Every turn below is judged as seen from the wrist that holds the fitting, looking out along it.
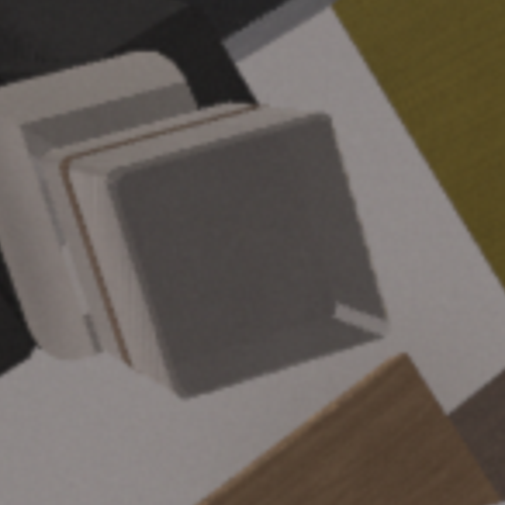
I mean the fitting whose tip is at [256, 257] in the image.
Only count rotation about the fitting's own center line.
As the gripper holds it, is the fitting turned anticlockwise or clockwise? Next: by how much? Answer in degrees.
15° anticlockwise
